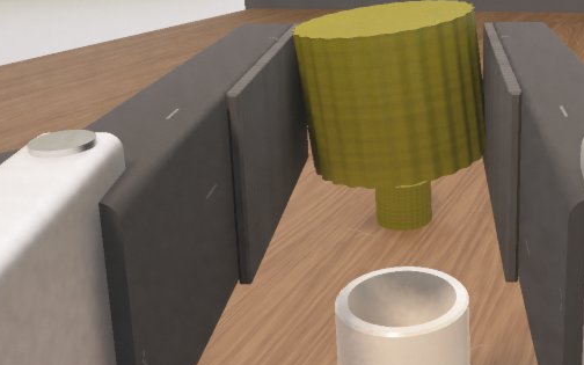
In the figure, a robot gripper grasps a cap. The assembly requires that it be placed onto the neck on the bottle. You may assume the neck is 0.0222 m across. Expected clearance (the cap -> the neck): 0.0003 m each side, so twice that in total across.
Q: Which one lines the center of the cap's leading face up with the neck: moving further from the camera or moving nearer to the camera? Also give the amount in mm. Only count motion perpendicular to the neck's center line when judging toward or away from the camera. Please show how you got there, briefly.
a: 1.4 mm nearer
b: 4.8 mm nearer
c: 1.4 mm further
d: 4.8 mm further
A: Lower end at [402, 151], neck at [402, 296]
Gap along the axis ≈ 25.5 mm
Pushed straight on, it lands at [407, 301]
Its miss has a component of 4.4 px nearer to the camera
Scale that way ≈ 3.11 px/mm
Offset = 4.4 / 3.11 = 1.4 mm
Answer: c

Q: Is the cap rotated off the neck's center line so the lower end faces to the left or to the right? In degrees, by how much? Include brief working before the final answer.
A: Lower end at [402, 151]
20 mm back along its center line: [385, 28]
If it were straight, that would be at [397, 26]
The difference has a component of 12.7 px to the left
At about 6.55 px/mm, that's 12.7 / 6.55 = 1.9 mm
Its upper end leans asin(1.9 / 20) = 5° that way, so its lower end points to the right
Answer: right, 5°

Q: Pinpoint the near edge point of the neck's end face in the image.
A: [403, 332]

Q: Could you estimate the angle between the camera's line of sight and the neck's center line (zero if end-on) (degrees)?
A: 61°

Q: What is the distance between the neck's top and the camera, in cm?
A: 12.8 cm

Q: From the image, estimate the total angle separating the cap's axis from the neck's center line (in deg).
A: 6°
